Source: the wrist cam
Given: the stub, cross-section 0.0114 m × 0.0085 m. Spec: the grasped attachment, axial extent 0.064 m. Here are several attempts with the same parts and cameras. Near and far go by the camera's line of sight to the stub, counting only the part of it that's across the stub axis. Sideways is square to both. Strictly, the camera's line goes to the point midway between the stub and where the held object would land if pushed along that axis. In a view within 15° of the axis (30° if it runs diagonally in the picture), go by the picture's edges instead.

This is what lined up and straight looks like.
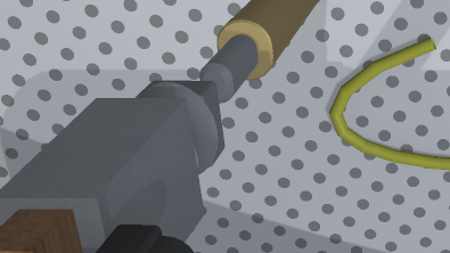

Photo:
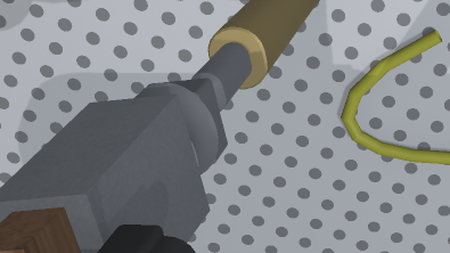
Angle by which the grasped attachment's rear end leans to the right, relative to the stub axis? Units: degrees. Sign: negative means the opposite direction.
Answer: 0
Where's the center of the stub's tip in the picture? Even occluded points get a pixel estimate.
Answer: (205, 96)
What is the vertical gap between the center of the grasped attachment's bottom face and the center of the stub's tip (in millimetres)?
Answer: 10.8 mm

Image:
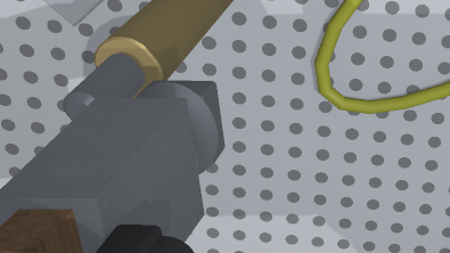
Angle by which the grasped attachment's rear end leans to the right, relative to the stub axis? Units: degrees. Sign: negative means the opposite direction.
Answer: -4
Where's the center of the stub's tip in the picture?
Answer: (82, 115)
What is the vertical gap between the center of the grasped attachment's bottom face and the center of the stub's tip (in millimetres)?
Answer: 2.3 mm

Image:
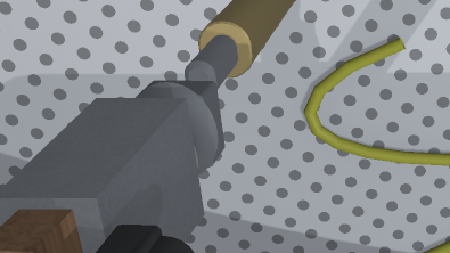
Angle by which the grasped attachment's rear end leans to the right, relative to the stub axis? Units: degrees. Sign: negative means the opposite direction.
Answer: -3
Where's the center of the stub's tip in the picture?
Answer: (198, 82)
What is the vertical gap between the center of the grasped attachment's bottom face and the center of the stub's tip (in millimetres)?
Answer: 30.1 mm

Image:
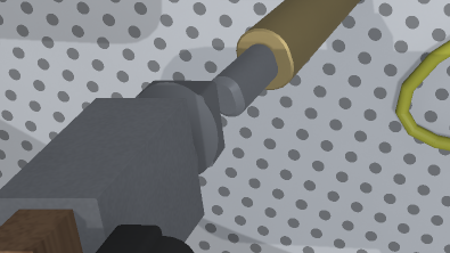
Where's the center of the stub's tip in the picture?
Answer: (224, 99)
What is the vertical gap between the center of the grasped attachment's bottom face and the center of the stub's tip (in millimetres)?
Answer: 11.9 mm
